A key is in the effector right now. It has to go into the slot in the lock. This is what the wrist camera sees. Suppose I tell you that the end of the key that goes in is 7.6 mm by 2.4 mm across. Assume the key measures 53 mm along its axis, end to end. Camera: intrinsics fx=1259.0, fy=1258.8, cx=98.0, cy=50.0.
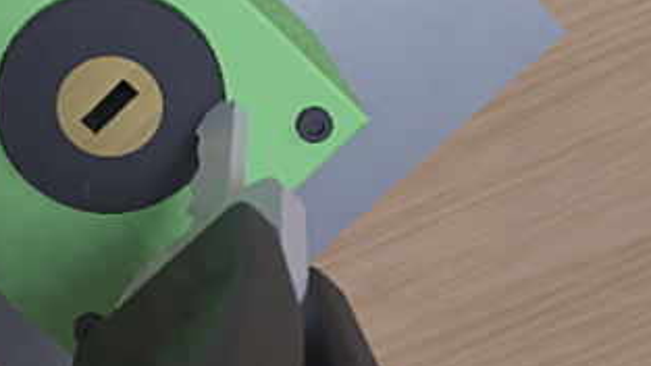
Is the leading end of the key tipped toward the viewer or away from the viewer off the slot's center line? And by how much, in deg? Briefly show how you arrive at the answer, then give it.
If it were straight, the key would be seen about 20° from end-on
It's seen about 27° from end-on
Its tail end leans 27 - 20 = 7° away from the viewer, so its leading end points toward the viewer
Answer: Toward, 7 deg
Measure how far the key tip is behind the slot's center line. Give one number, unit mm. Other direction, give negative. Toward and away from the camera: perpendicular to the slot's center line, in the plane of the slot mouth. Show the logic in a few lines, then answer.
Leading end at (220, 113), slot at (109, 106)
Gap along the axis ≈ 1.3 mm
Pushed straight in, it lands at (219, 110)
Its miss has a component of 21.7 px away from the viewer
Scale that way ≈ 7.31 px/mm
Offset = 21.7 / 7.31 = 3.0 mm
Answer: +3.0
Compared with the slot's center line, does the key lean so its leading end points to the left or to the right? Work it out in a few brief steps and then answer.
Leading end at (220, 113)
20 mm back along its center line: (213, 193)
If it were straight, that would be at (238, 171)
The difference has a component of 27.9 px to the left
At about 8.82 px/mm, that's 27.9 / 8.82 = 3.2 mm
Its tail end leans asin(3.2 / 20) = 9° that way, so its leading end points to the right
Answer: Right
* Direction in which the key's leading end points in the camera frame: [0.13, -0.41, 0.90]
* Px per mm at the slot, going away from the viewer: 7.3
